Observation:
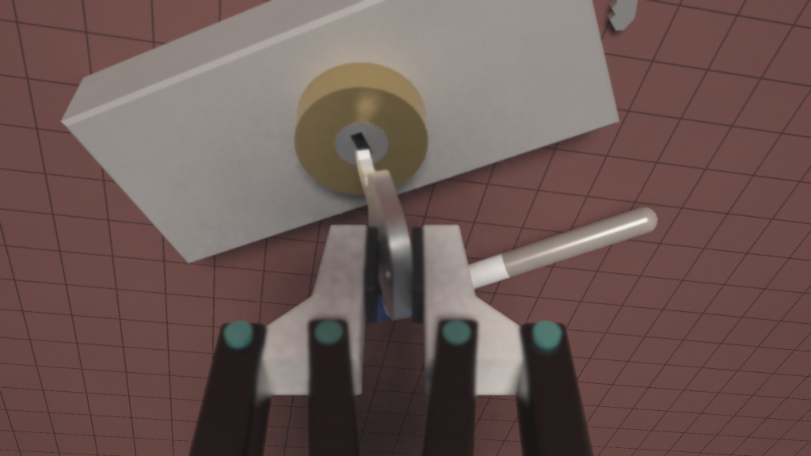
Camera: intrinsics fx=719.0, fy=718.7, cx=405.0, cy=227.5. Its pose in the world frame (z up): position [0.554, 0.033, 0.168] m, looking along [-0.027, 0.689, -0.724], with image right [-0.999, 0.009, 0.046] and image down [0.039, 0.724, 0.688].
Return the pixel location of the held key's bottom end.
(361, 153)
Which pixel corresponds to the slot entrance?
(361, 144)
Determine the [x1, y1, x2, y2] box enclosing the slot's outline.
[349, 131, 373, 156]
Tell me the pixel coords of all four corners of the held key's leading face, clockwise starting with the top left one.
(355, 150), (366, 149), (367, 155), (355, 157)
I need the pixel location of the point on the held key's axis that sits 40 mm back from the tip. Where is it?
(398, 276)
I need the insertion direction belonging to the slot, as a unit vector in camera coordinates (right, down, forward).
[-0.05, -0.69, 0.72]
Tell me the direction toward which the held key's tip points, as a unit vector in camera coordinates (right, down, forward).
[-0.22, -0.67, 0.71]
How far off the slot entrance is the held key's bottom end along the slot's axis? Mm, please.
3.5 mm
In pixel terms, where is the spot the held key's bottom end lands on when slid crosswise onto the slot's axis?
(361, 153)
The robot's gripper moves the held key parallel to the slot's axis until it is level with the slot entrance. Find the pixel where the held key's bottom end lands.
(361, 144)
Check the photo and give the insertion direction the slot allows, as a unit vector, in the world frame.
[0.00, 0.00, -1.00]
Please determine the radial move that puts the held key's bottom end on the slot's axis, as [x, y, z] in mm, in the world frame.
[-0.1, 0.1, 0.0]
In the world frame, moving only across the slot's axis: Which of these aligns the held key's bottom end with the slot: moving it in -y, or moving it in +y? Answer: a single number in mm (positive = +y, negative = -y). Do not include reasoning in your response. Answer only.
0.1
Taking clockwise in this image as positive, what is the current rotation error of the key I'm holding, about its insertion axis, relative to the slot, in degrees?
+21°
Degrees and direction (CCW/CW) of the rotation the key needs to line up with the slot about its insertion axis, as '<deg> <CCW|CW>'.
21 CCW
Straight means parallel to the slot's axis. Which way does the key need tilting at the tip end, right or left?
Right
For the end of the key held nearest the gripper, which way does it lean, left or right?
right
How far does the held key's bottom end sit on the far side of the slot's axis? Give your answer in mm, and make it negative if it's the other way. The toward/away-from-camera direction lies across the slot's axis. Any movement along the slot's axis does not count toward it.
-0.1
